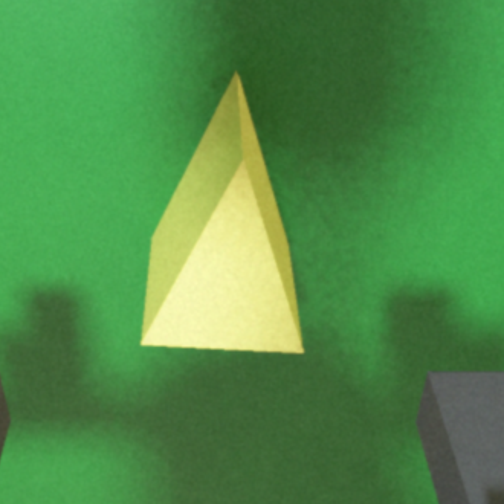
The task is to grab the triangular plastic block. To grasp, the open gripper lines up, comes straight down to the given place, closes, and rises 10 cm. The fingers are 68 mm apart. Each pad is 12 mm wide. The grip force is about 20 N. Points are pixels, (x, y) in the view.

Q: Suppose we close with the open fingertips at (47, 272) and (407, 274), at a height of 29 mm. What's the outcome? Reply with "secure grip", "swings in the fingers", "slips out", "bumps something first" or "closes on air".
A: secure grip
